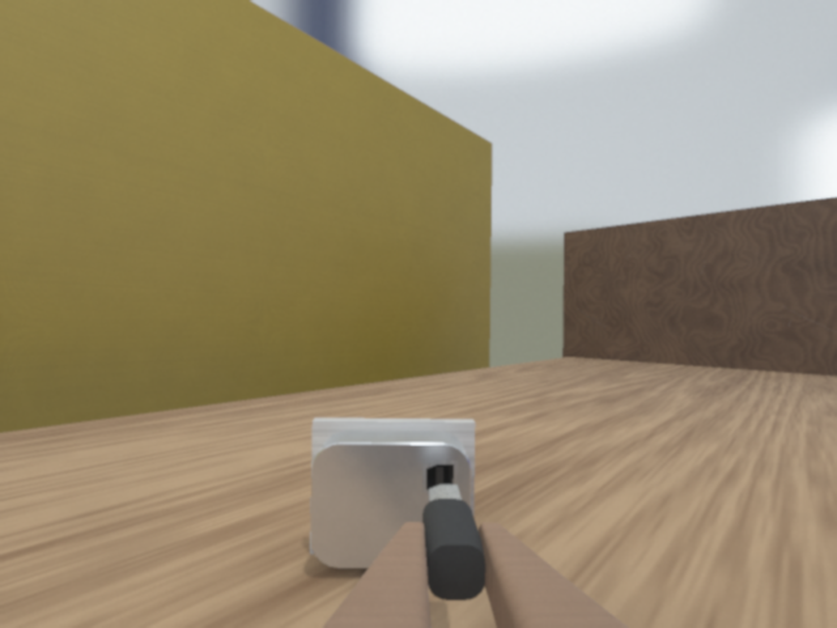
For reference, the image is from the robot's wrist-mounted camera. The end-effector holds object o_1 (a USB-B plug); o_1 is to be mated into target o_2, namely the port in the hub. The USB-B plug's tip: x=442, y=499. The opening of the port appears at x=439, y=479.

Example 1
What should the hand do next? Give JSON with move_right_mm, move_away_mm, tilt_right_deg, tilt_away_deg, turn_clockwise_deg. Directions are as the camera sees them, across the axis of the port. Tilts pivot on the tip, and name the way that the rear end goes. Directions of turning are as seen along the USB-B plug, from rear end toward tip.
{"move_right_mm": 0.2, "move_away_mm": -0.2, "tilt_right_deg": 0, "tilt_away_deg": 0, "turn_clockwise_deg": 0}
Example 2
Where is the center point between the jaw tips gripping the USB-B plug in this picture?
x=451, y=544
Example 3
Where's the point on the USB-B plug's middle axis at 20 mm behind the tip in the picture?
x=450, y=539
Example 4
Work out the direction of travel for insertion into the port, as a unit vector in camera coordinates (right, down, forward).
[-0.02, 0.01, 1.00]
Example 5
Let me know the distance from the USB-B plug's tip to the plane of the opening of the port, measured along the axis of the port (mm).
13.6
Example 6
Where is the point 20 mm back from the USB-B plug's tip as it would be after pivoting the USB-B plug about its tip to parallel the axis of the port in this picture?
x=450, y=539
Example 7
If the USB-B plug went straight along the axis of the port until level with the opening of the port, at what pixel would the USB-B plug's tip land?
x=439, y=479
